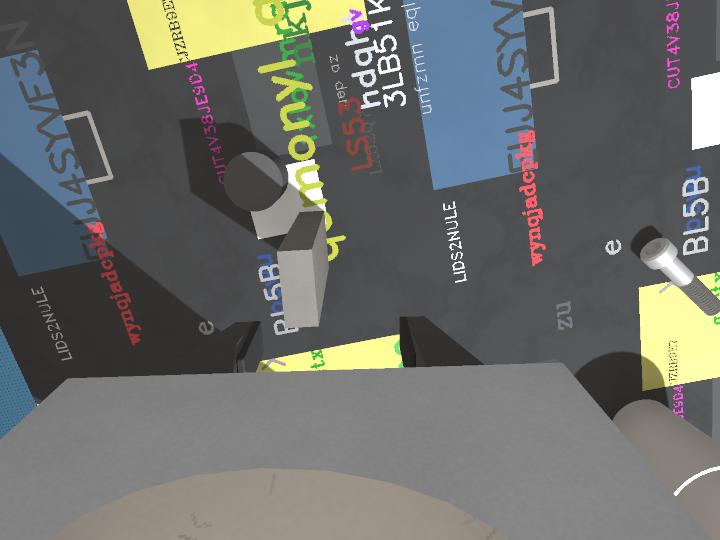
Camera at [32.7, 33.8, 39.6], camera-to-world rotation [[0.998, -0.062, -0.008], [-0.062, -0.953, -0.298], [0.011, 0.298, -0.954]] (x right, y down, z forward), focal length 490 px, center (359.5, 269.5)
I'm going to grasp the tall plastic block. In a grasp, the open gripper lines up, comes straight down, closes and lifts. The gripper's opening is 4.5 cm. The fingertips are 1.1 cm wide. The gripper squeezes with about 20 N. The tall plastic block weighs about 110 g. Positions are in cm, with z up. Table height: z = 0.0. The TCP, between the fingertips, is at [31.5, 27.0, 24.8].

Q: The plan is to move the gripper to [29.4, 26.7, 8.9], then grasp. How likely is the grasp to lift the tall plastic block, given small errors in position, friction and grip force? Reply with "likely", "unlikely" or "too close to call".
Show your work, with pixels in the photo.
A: Open fingertips: [275, 235] and [345, 233]
Their height above the table: 8.9 cm
Way in: clear.
The fingers overlap it by 3.4 cm from their tips.
Width at the pads: 2.1 cm
Once gripped, the pads press on it head-on.
Weight: about 110 g
Center of mass: [307, 260], 2.3 cm horizontally from the middle of where it's gripped
The pads can hold that.
Answer: likely
